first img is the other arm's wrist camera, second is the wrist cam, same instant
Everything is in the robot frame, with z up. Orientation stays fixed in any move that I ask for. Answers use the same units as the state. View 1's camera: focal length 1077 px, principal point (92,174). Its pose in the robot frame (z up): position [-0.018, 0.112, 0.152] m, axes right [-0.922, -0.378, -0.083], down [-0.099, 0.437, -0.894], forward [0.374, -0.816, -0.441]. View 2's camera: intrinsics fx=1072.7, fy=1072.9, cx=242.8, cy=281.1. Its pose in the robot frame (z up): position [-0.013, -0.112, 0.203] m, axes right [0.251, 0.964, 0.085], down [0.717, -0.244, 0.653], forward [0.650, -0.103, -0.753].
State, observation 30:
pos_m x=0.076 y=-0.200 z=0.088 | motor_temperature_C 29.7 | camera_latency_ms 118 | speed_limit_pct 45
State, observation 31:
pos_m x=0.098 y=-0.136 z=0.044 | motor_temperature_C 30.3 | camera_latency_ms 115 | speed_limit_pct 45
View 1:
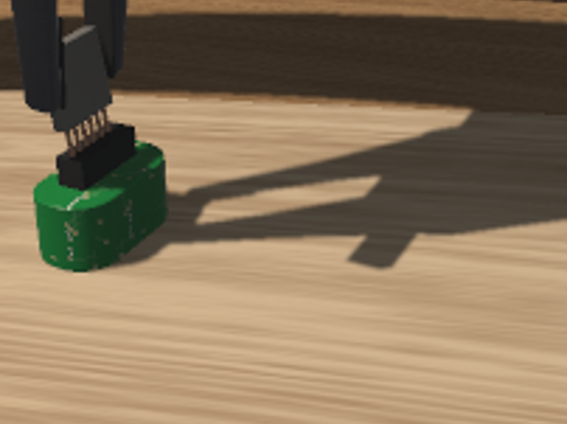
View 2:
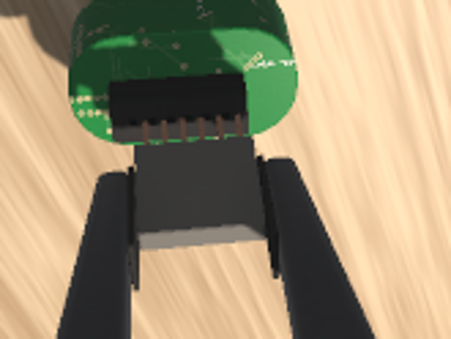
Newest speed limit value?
45%
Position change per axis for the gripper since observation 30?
x=0.022 y=0.064 z=-0.044
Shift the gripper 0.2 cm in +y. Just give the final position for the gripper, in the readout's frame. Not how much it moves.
x=0.098 y=-0.134 z=0.044
